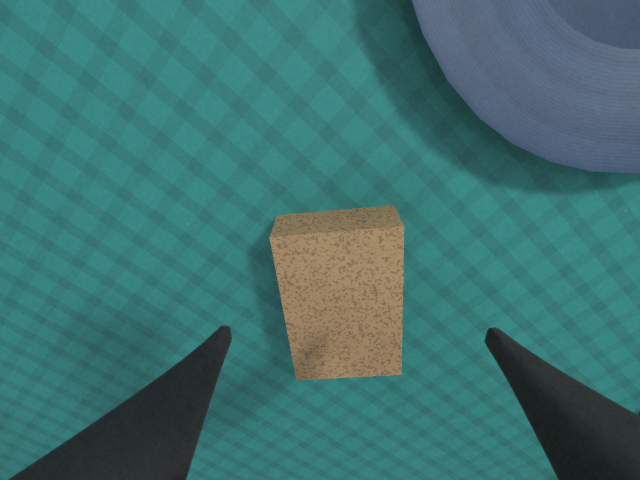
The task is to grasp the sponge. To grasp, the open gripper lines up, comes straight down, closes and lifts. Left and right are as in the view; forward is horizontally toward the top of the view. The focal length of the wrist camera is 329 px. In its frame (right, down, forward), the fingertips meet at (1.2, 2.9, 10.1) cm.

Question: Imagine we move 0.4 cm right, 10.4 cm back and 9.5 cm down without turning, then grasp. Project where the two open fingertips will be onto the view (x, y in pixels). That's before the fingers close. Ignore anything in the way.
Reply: (288, 350) and (399, 351)

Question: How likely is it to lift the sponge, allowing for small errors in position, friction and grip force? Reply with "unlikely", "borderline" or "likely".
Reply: borderline
